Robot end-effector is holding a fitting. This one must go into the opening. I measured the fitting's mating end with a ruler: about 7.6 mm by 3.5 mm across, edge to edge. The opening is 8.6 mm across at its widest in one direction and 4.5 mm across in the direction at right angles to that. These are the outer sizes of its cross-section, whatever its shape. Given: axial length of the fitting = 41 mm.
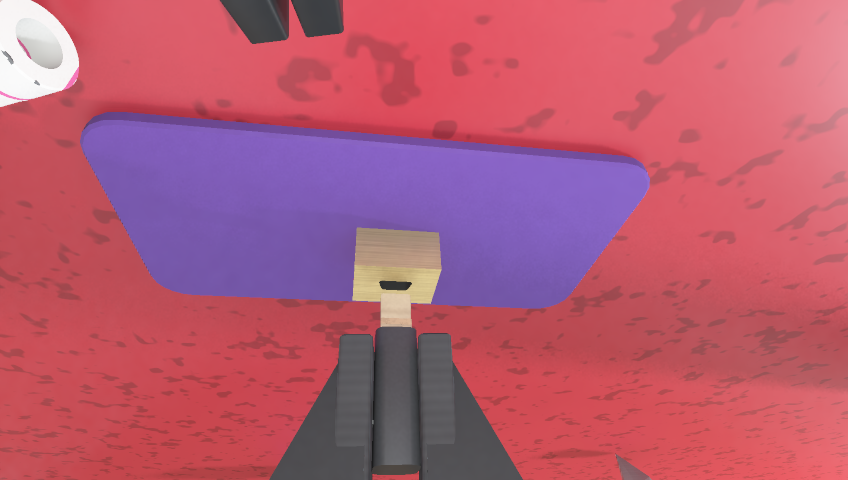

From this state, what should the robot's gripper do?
It's lined up and straight, so slide it straight in.
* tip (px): (395, 297)
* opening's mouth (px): (395, 285)
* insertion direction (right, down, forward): [-0.04, -0.80, 0.60]
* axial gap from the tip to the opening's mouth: 3.6 mm
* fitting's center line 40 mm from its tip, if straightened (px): (395, 464)
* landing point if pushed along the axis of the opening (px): (395, 285)
